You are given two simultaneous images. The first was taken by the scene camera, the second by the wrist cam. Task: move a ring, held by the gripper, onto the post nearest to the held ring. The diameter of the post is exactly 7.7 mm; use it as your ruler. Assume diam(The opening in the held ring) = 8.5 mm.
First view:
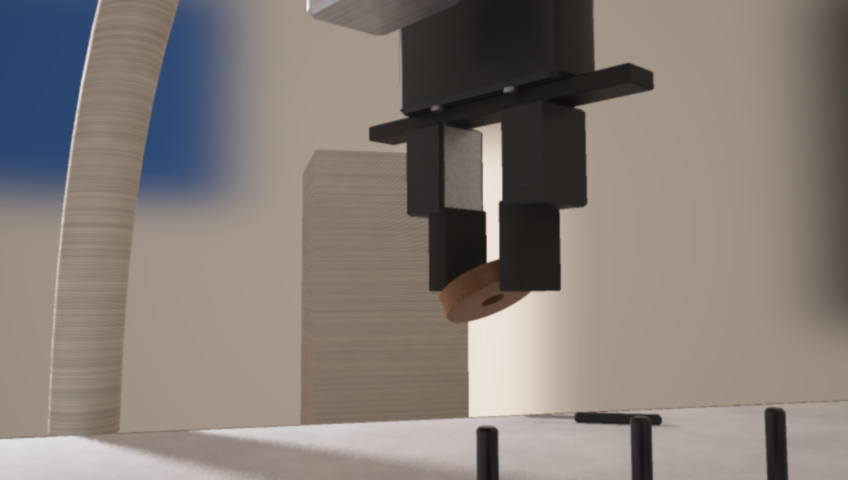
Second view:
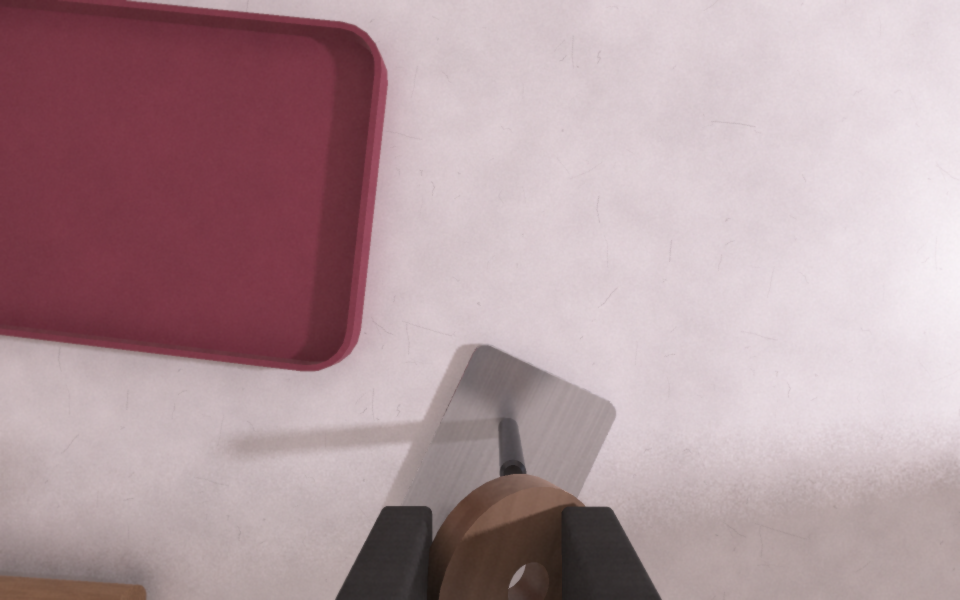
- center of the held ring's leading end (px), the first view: (492, 300)
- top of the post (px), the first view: (487, 426)
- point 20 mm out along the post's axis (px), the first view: (486, 368)
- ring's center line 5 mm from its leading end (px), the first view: (487, 287)
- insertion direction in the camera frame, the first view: [0.00, 1.00, -0.08]
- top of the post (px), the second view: (513, 474)
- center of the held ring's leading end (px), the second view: (506, 566)
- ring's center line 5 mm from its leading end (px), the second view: (521, 580)
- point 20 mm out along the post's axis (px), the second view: (516, 507)
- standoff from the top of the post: 44.0 mm
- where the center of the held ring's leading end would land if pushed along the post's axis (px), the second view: (502, 475)
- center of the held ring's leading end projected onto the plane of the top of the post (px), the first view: (494, 427)
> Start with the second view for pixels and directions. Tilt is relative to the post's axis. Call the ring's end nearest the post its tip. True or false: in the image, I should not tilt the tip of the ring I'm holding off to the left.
True
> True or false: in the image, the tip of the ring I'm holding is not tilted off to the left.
False
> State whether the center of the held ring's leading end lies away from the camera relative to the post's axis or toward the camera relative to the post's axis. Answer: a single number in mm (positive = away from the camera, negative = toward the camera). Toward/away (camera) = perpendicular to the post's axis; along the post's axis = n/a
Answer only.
0.0
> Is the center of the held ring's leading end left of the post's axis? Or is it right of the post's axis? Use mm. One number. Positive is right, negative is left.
-3.0
